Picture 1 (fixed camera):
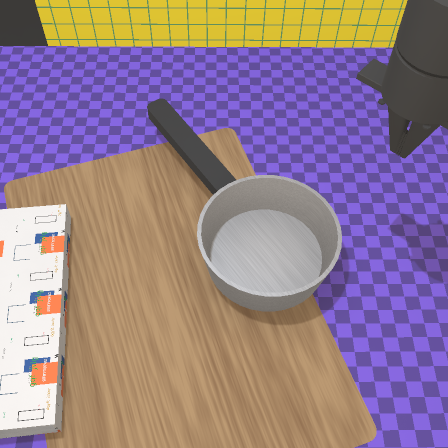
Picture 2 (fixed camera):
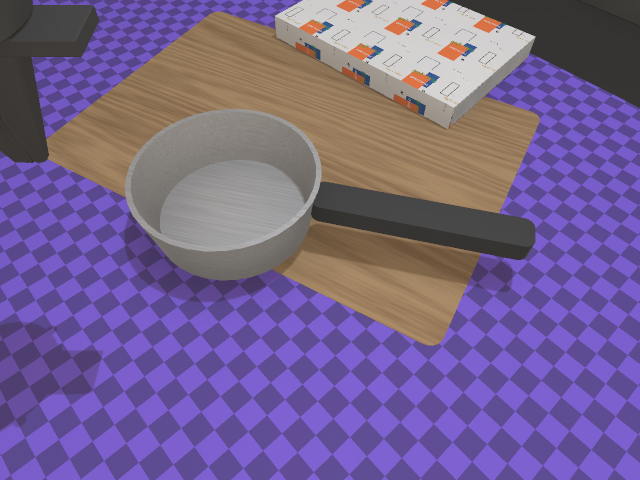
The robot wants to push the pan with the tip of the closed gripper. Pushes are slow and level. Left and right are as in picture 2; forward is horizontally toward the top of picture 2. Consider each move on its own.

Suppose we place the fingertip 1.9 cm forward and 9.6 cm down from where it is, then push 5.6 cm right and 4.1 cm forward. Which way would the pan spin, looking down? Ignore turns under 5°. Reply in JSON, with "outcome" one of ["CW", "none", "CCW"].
{"outcome": "none"}

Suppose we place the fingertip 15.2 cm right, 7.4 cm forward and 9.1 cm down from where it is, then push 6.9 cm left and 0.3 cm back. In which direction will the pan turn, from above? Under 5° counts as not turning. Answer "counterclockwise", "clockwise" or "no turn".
no turn
